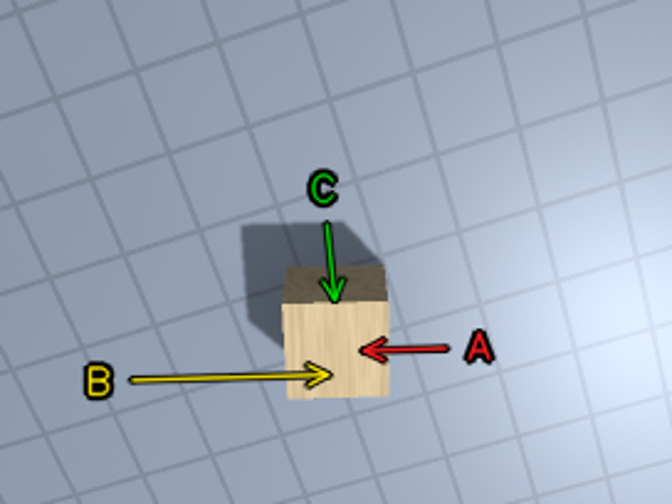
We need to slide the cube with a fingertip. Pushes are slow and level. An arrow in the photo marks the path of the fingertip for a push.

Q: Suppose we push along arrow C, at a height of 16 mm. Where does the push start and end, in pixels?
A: From (326, 224) to (334, 300)

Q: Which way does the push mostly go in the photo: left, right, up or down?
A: down

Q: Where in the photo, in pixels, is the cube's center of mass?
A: (336, 330)

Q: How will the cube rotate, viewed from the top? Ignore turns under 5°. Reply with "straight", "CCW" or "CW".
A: straight
